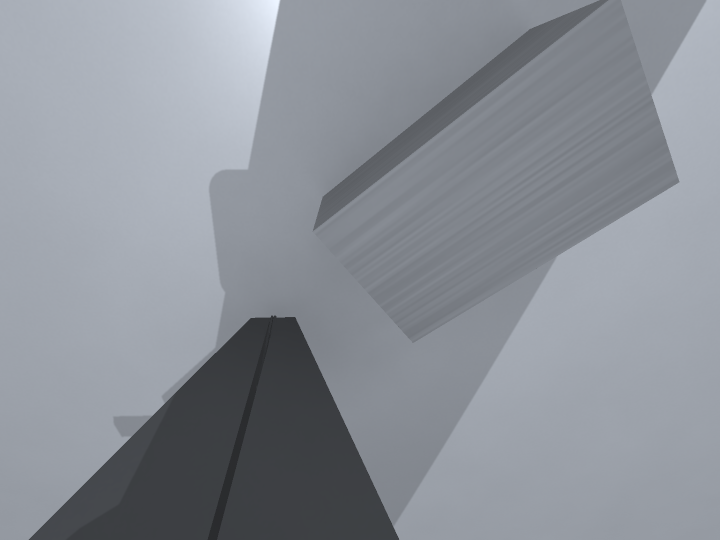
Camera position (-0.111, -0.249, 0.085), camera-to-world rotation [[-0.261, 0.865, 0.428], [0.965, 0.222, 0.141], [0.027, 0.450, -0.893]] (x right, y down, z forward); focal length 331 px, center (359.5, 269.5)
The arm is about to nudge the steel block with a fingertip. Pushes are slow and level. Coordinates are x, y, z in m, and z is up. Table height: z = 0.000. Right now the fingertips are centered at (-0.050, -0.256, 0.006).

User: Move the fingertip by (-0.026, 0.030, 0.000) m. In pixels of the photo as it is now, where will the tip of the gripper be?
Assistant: (402, 271)

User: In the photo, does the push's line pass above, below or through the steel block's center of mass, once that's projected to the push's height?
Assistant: Below it

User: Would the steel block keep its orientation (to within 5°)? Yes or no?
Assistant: No
